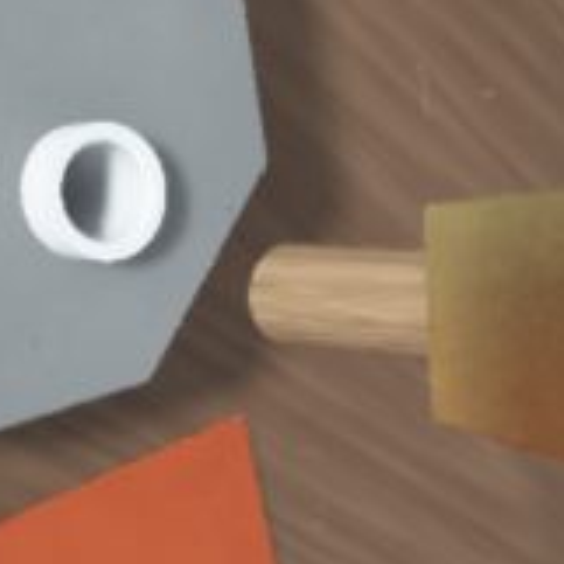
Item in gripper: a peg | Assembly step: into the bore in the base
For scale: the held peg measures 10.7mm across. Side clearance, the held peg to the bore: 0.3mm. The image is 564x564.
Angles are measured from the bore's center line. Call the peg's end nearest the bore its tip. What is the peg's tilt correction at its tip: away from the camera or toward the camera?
The tip needs 5° toward the camera.

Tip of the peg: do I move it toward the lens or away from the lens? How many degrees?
Toward the lens, 5°

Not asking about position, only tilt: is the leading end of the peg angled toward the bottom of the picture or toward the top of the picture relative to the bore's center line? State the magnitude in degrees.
1 deg up

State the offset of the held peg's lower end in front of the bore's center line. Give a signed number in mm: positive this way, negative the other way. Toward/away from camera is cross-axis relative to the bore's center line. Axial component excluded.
-6.8

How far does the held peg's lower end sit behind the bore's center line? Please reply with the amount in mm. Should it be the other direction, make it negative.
6.8
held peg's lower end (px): [292, 294]
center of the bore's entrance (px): [108, 191]
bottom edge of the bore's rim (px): [107, 242]
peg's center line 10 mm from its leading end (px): [352, 298]
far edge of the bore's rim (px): [150, 193]
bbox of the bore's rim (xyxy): [62, 141, 150, 242]
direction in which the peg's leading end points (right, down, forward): [-0.71, -0.05, 0.71]
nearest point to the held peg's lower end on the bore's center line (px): [241, 188]
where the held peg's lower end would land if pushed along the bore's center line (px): [158, 287]
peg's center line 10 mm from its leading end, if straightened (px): [359, 297]
